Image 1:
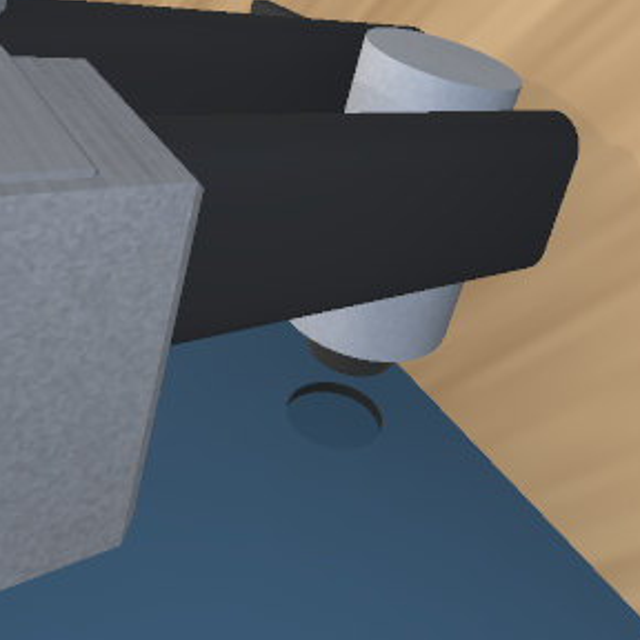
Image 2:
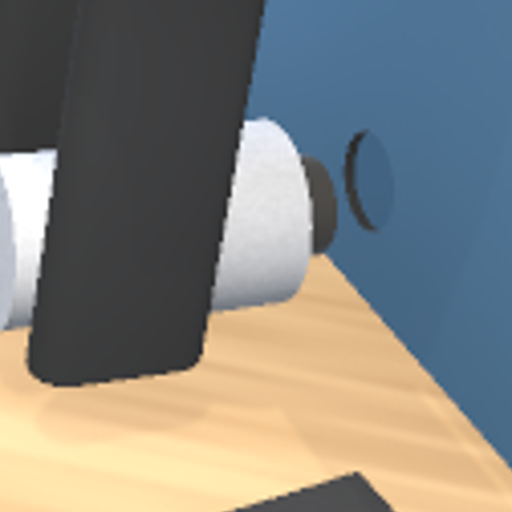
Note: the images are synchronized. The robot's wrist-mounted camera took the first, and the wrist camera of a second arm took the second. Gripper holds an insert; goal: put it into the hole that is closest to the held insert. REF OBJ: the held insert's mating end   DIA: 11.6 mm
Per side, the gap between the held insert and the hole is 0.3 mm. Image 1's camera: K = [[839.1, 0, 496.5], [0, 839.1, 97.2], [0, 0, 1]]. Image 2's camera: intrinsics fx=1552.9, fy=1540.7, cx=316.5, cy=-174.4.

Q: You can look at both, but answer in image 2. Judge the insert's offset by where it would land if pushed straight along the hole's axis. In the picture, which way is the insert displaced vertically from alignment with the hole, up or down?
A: Down
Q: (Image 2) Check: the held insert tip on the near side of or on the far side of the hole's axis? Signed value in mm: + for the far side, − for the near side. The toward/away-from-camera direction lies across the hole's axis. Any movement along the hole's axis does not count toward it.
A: -1.1
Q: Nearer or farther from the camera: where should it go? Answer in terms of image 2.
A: farther
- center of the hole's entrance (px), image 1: (335, 414)
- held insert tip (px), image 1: (351, 347)
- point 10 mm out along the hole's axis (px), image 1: (356, 346)
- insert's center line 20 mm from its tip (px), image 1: (397, 206)
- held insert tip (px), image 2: (315, 204)
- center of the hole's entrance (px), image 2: (368, 181)
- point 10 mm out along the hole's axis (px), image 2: (295, 189)
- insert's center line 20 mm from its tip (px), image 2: (156, 223)
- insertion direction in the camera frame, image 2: [0.88, 0.01, 0.47]
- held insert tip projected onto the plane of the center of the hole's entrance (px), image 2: (375, 197)
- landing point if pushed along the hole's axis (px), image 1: (333, 401)
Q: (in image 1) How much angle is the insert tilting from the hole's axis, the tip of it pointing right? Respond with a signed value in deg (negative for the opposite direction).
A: 0
